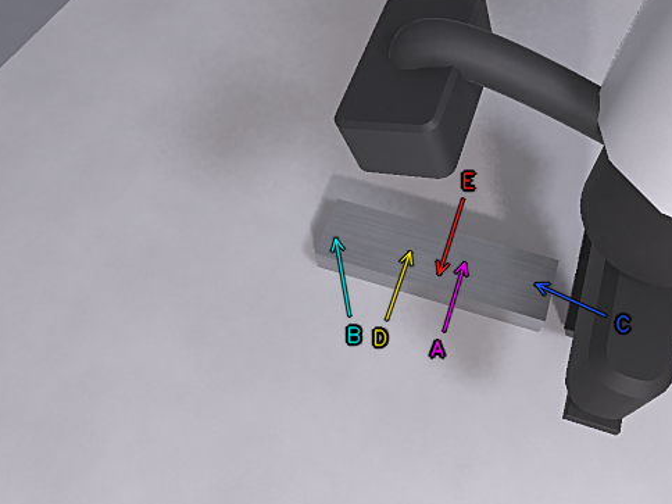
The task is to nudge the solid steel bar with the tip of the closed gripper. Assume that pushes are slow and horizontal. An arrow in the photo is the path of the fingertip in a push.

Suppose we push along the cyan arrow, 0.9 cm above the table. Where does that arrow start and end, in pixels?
From (349, 315) to (335, 239)

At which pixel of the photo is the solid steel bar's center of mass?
(435, 263)

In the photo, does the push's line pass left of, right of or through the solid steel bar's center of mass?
Left of it

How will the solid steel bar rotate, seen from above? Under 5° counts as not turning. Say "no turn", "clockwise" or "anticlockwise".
clockwise
